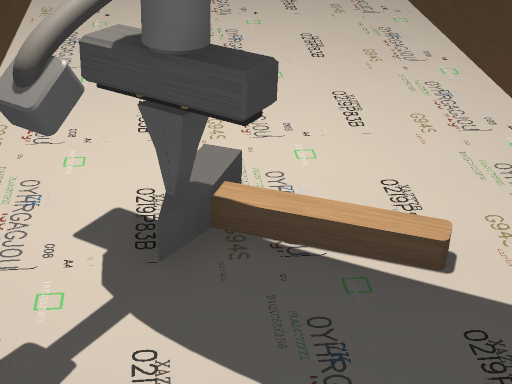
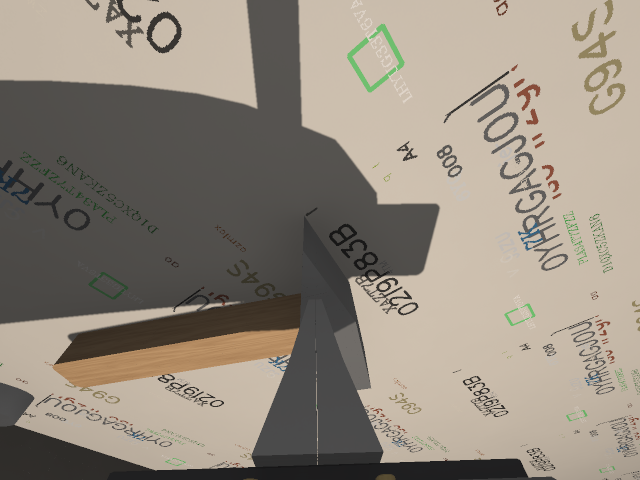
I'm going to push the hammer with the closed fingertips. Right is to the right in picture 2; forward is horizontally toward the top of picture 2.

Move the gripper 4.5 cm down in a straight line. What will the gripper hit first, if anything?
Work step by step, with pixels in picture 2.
Path of the gripper's tip: [315, 309] to [314, 252]
Height above the table: 3.8 cm to -0.7 cm
After 0.7 cm, a finger hits the hammer at [315, 306].
Answer: The hammer
